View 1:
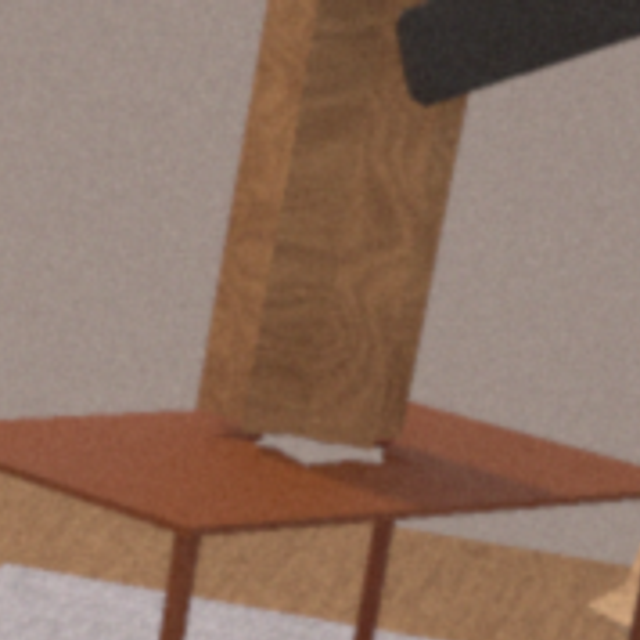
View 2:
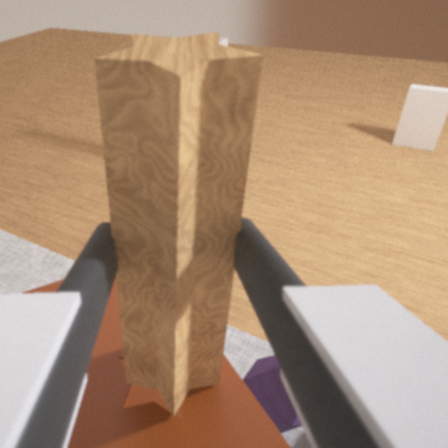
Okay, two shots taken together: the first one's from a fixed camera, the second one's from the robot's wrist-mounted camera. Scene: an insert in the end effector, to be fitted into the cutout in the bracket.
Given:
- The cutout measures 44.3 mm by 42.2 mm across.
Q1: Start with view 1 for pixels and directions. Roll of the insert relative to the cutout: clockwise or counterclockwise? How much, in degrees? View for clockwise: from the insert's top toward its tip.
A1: clockwise, 25°

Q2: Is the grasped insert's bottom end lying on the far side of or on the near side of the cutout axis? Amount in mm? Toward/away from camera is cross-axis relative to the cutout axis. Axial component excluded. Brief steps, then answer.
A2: View 1: tip at [300, 427], cutout at [320, 444]
View 2: tip at [172, 369], cutout at [159, 376]
Let g be the gap along the axis, d the offset away from view 1's camera, and s the offset to the right in view 1
s ≈ -4.6 mm
In view 1 it looks 2.9 mm out along the axis: 0.98 g + 0.18 d = 2.9
In view 2 it looks 6.5 mm across the axis (right is positive): 0.9 d - 0.44 s = 6.5
Solving: g = 2.0 mm, d = 5.0 mm
Answer: far side, 5.0 mm

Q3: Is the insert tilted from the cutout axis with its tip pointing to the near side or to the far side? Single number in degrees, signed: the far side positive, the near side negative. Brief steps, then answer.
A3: If it were straight, the insert would be seen about 80° from end-on
It's seen about 82° from end-on
Its top leans 82 - 80 = 2° to the far side, so its tip points to the near side
Answer: -2
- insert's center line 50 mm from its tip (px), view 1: [345, 183]
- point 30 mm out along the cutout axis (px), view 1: [344, 298]
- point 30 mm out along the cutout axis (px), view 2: [157, 335]
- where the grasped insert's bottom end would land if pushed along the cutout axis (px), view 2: [172, 372]
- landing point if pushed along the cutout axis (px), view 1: [298, 437]
